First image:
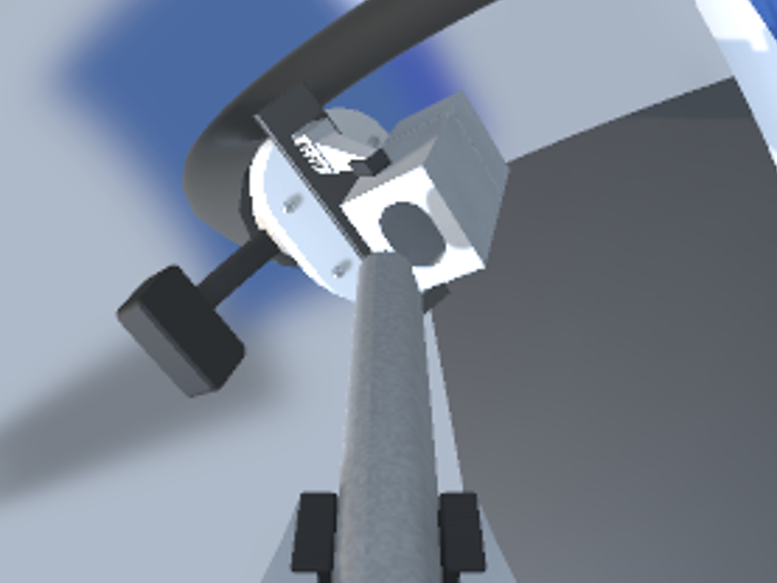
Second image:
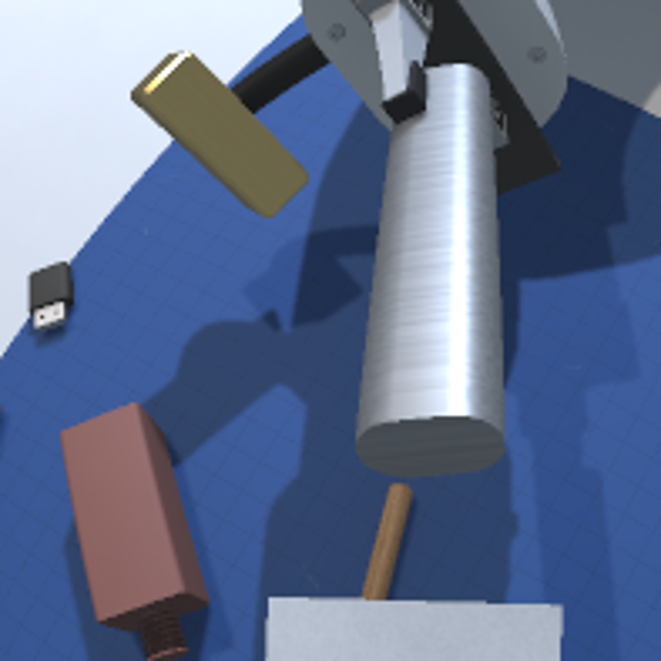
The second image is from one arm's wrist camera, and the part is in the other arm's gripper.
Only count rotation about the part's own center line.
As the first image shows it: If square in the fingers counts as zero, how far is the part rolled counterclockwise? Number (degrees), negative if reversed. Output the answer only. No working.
19

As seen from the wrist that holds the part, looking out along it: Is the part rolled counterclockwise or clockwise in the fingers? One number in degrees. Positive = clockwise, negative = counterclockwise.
-19
